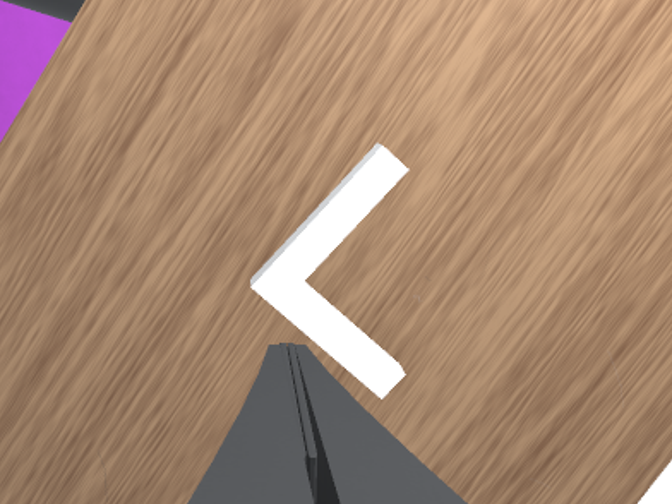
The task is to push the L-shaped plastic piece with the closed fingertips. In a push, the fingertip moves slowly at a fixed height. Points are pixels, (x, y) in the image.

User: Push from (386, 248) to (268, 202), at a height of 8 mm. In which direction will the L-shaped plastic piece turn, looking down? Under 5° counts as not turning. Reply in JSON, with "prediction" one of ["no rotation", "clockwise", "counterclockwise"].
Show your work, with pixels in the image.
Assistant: In the image, it goes mostly left.
The center of mass is at (332, 275).
The push's line passes above the center of mass.
Pushing left, above the center of mass, turns it counterclockwise.
Answer: {"prediction": "counterclockwise"}
